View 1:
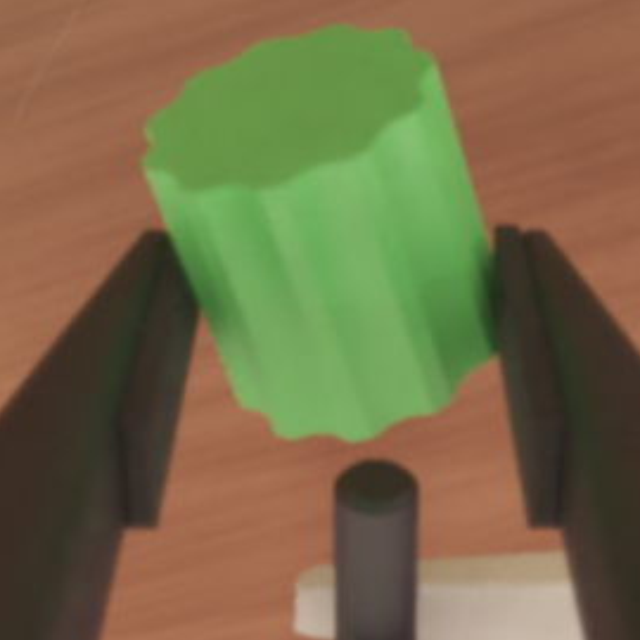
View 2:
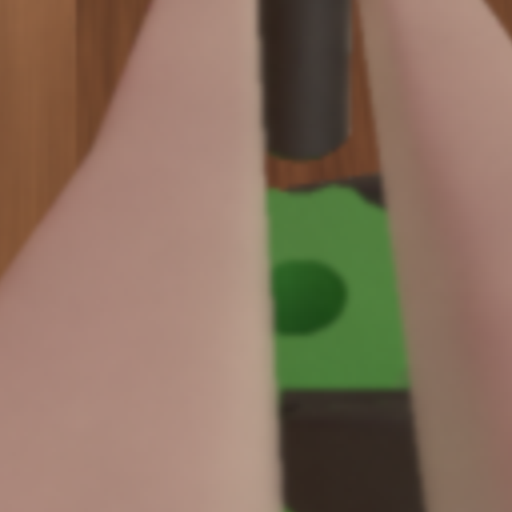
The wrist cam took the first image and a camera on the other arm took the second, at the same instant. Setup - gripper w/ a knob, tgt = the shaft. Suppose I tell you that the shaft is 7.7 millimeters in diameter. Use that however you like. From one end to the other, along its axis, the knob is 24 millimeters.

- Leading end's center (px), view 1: (368, 337)
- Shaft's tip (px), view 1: (376, 479)
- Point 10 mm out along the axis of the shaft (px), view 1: (376, 381)
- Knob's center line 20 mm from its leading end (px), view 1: (300, 143)
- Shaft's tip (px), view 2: (298, 141)
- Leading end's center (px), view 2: (298, 297)
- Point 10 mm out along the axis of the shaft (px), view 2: (297, 253)
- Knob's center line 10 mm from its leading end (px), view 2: (309, 377)
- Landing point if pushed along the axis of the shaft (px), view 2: (300, 137)
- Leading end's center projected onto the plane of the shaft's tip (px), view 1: (368, 480)

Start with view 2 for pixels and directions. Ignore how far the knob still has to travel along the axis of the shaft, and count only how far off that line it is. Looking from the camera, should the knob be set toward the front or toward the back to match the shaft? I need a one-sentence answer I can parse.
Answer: It should be set toward the front.

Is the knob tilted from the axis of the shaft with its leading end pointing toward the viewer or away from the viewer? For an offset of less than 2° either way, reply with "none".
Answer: Toward

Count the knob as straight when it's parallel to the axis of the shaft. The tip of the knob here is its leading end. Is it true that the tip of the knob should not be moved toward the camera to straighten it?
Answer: Yes

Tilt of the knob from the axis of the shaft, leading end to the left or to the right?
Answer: Left

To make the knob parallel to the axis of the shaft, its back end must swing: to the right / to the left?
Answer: Left

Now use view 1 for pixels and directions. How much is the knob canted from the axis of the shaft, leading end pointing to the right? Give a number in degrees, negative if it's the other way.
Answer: 15.8
